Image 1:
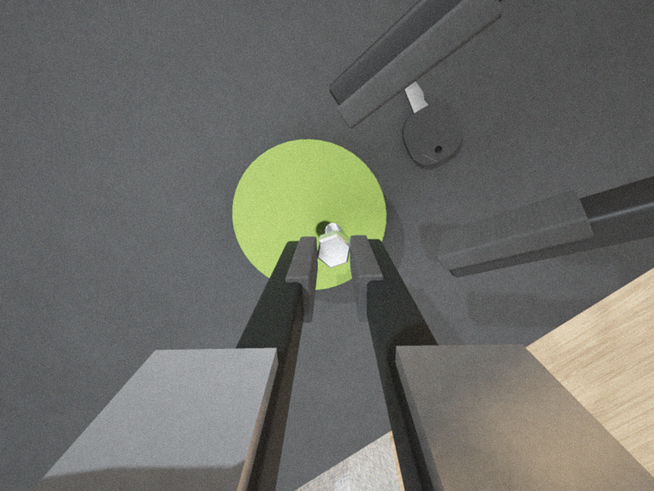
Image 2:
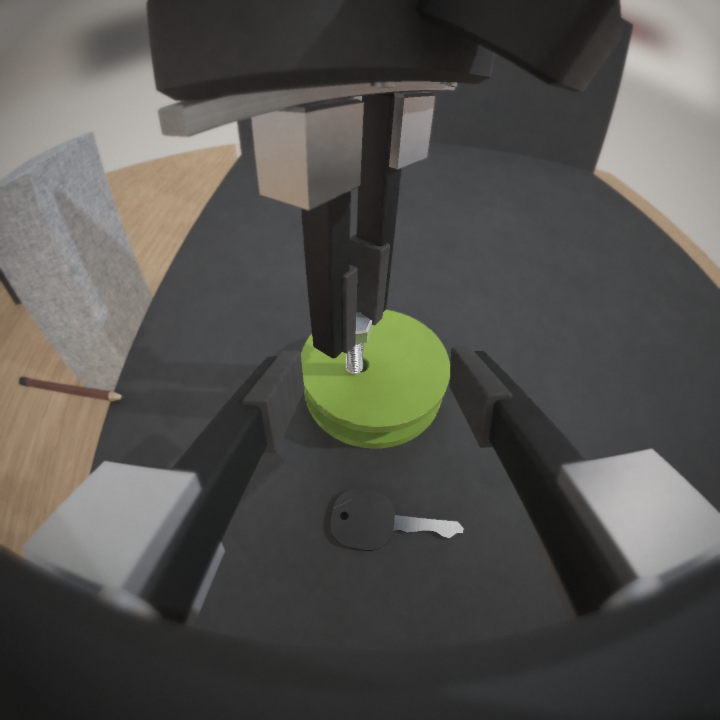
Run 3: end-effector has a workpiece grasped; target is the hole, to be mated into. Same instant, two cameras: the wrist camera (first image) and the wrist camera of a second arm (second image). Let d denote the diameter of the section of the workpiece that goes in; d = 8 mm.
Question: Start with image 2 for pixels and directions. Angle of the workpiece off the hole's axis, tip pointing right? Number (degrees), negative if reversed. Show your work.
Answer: Tip at [354, 368]
10 mm back along its center line: [354, 354]
If it were straight, that would be at [354, 354]
The difference has a component of 0.2 px right
At about 2.16 px/mm, that's 0.2 / 2.16 = 0.1 mm
Its tail end leans asin(0.1 / 10) = 1° that way, so its tip points left
Final answer: -1
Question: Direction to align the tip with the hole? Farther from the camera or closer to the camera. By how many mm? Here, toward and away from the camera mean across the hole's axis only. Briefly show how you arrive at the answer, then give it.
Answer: Image 2: tip at [354, 368], hole at [358, 364]
Image 1: tip at [333, 230], hole at [325, 230]
Let g be the gap along the axis, d the offset away from image 2's camera, and s the offset to the right in image 2
s ≈ -2.1 mm
In image 2 it looks -1.9 mm out along the axis: 0.63 g + 0.78 d + 0.01 s = -1.9
In image 1 it looks 4.0 mm across the axis (right is positive): -0.75 d - 0.66 s = 4.0
Solving: g = 1.3 mm, d = -3.5 mm
Final answer: farther, 3.5 mm
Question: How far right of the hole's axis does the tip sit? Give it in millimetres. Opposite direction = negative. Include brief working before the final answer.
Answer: Tip at [354, 368], hole at [358, 364]
Gap along the axis ≈ 1.2 mm
Pushed straight in, it lands at [354, 369]
Its miss has a component of 4.3 px left
Scale that way ≈ 2.04 px/mm
Offset = 4.3 / 2.04 = 2.1 mm
Final answer: -2.1
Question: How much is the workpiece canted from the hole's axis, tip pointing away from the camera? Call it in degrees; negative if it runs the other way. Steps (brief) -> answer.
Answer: If it were straight, the workpiece would be seen about 38° from end-on
It's seen about 38° from end-on
Its tail end leans 38 - 38 = 0°
Final answer: 0
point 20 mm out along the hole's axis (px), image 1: [324, 243]
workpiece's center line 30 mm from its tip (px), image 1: [333, 250]
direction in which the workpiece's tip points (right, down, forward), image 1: [0.01, -0.32, 0.95]
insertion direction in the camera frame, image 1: [0.01, -0.33, 0.94]
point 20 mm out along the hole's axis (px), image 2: [359, 336]
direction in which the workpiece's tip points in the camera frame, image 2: [-0.05, 0.63, 0.77]
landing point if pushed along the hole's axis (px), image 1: [333, 229]
